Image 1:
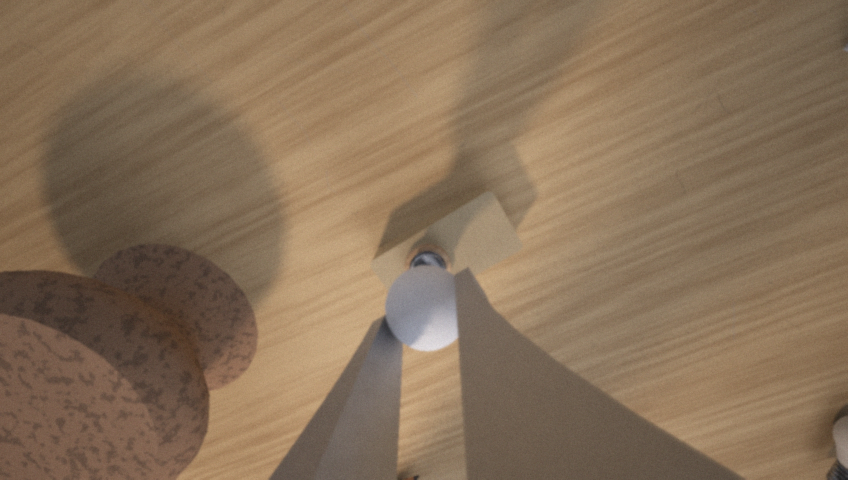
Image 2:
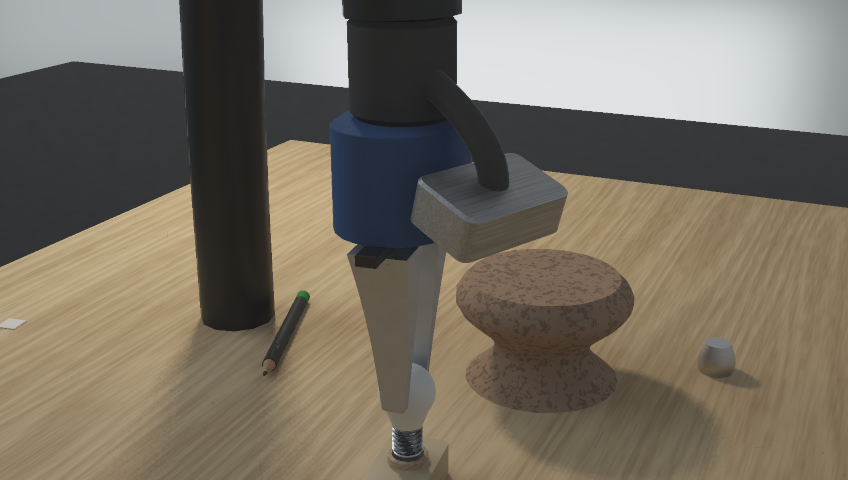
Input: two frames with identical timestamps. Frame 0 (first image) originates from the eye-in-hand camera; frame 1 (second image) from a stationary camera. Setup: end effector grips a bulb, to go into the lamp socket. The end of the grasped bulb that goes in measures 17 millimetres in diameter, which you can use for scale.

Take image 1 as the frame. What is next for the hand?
It's lined up and straight, so slide it straight in.
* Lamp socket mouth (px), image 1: (427, 268)
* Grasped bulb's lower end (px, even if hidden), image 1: (428, 269)
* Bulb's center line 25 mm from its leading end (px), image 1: (427, 293)
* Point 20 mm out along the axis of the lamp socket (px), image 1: (427, 286)
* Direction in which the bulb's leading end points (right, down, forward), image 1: [0.03, -0.29, 0.96]
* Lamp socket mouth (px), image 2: (407, 452)
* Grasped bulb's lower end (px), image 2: (407, 450)
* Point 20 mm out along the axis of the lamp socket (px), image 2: (407, 420)
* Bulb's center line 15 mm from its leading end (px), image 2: (407, 426)
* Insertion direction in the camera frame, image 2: [0.00, 0.94, 0.35]
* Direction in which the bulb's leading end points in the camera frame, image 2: [0.00, 0.94, 0.34]
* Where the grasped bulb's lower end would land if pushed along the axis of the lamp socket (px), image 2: (407, 453)
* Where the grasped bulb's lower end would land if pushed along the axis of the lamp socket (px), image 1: (428, 268)
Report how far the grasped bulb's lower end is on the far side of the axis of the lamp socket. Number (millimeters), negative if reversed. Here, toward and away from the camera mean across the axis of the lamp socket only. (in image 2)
-0.2
